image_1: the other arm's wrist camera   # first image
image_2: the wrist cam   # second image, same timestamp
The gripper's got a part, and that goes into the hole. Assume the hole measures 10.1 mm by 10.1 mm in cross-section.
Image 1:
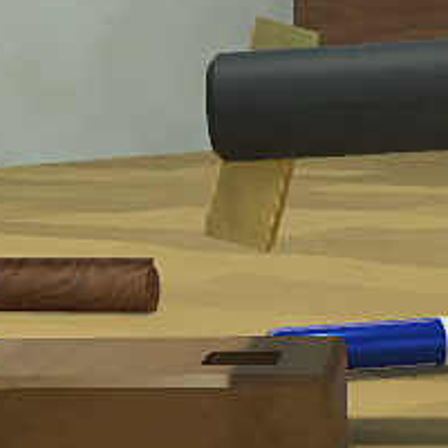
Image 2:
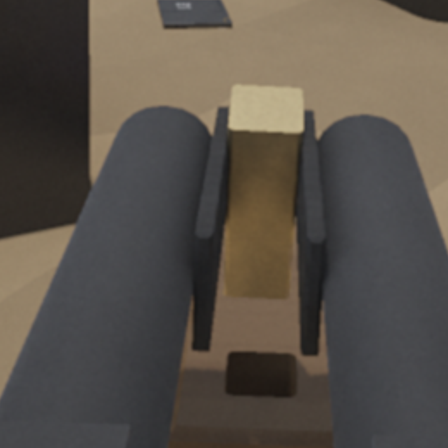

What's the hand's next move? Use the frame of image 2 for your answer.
Swing the part's back end 16° to the far side, pivoting on its tip. Move the part 1.1 mm right. Then slide it straight in.
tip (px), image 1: [238, 240]
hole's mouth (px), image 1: [242, 358]
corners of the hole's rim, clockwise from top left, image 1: [210, 351], [283, 350], [276, 365], [199, 365]
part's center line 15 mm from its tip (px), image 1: [266, 127]
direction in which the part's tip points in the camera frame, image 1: [-0.24, 0.95, 0.18]
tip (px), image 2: [257, 273]
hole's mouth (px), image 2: [261, 373]
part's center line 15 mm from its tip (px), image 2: [262, 190]
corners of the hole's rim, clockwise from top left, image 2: [227, 350], [296, 353], [297, 398], [223, 395]
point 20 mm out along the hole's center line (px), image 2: [267, 245]
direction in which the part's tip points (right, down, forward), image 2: [-0.05, 0.85, 0.52]
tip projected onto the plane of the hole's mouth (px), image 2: [253, 373]
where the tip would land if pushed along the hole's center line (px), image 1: [242, 359]
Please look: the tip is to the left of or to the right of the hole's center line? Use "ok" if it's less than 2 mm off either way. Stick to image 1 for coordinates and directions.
ok
